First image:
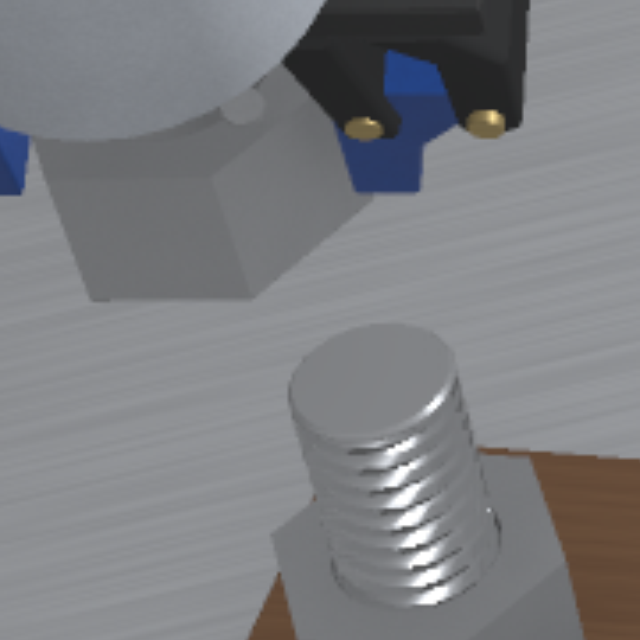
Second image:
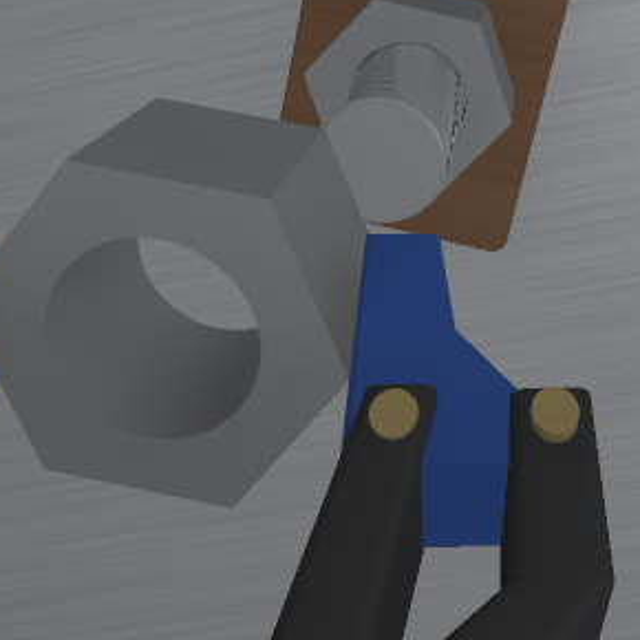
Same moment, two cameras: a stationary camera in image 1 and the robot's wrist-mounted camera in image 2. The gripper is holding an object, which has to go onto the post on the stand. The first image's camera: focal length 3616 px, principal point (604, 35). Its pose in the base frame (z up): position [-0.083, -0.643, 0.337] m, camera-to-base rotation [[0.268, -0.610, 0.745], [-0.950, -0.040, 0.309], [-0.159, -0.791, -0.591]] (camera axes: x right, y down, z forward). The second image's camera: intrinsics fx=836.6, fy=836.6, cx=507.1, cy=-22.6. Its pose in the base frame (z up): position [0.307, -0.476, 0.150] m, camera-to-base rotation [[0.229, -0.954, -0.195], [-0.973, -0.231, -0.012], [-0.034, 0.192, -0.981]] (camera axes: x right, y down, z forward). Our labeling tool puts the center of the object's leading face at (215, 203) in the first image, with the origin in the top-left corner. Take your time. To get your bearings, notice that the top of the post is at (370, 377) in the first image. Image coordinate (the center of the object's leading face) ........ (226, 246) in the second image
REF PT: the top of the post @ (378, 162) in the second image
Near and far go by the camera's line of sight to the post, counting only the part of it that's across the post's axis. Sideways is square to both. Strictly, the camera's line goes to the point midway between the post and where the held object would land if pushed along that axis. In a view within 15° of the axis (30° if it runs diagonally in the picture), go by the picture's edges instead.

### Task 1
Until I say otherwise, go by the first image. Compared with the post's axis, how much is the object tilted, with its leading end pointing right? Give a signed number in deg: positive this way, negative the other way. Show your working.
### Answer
Leading end at (215, 203)
10 mm back along its center line: (195, 144)
If it were straight, that would be at (198, 144)
The difference has a component of 2.8 px left
At about 7.8 px/mm, that's 2.8 / 7.8 = 0.4 mm
Its tail end leans asin(0.4 / 10) = 2° that way, so its leading end points right
Final answer: 2
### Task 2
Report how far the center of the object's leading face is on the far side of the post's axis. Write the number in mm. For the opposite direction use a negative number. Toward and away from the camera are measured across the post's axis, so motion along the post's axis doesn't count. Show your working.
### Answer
The first image: leading end at (215, 203), post at (370, 377)
The second image: leading end at (226, 246), post at (378, 162)
Let g be the gap along the axis, d the offset away from the first image's camera, and s the offset to the right in the first image
s ≈ -13.6 mm
In the first image it looks 27.1 mm out along the axis: 0.76 g + 0.65 d + 0.01 s = 27.1
In the second image it looks 17.9 mm out along the axis: 0.43 g - 0.68 d - 0.59 s = 17.9
Solving: g = 31.3 mm, d = 5.3 mm
Final answer: 5.3
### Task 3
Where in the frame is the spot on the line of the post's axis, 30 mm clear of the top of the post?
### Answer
(325, 207)
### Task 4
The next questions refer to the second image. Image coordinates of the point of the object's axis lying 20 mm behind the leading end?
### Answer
(153, 338)
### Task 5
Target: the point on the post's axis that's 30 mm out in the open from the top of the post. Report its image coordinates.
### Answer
(337, 253)
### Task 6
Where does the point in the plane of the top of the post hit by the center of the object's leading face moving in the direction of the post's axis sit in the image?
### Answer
(293, 153)
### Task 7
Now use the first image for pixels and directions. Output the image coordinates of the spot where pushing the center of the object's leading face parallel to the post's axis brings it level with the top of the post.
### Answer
(266, 379)
